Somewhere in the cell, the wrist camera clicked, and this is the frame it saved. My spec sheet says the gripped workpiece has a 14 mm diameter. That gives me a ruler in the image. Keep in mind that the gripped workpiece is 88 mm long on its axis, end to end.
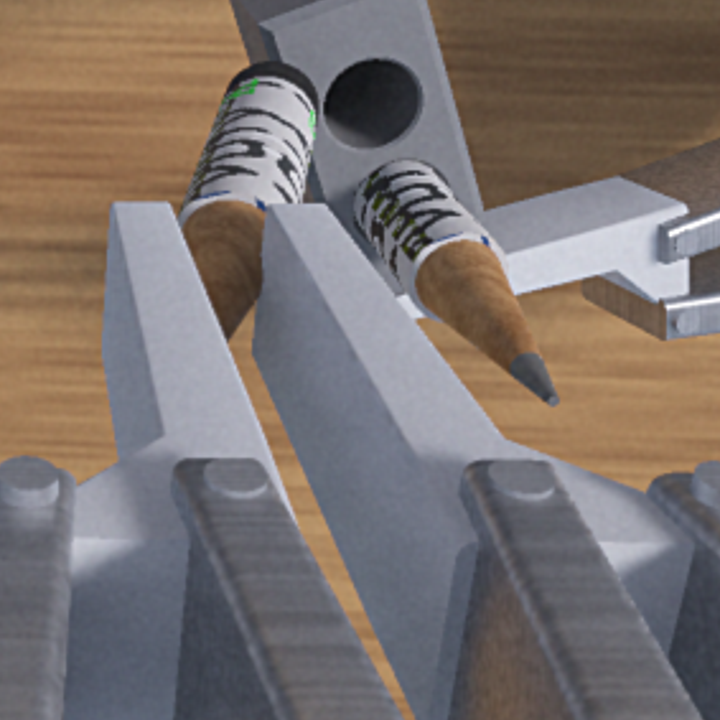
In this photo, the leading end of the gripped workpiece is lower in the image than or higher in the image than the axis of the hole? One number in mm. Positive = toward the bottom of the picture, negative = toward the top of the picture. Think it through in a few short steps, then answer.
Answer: Leading end at (271, 104), hole at (371, 105)
Gap along the axis ≈ 3.0 mm
Pushed straight in, it lands at (267, 97)
Its miss has a component of 7.9 px toward the top of the picture
Scale that way ≈ 6.26 px/mm
Offset = 7.9 / 6.26 = 1.3 mm
So: -1.3
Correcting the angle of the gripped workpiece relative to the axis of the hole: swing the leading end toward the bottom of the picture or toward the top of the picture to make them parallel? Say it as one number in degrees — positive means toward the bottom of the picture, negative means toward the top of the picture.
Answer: 0
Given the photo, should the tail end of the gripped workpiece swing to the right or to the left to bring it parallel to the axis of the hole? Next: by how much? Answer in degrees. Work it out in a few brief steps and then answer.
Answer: Leading end at (271, 104)
50 mm back along its center line: (234, 232)
If it were straight, that would be at (364, 241)
The difference has a component of 125.6 px to the left
At about 8.37 px/mm, that's 125.6 / 8.37 = 15.0 mm
Its tail end leans asin(15.0 / 50) = 17° that way, so its leading end points to the right
So: right, 17°
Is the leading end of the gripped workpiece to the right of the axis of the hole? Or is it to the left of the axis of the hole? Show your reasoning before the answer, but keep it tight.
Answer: Leading end at (271, 104), hole at (371, 105)
Gap along the axis ≈ 3.0 mm
Pushed straight in, it lands at (267, 97)
Its miss has a component of 105.6 px to the left
Scale that way ≈ 6.58 px/mm
Offset = 105.6 / 6.58 = 16.0 mm
So: left
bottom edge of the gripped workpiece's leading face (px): (267, 141)
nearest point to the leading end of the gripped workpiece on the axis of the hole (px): (377, 112)
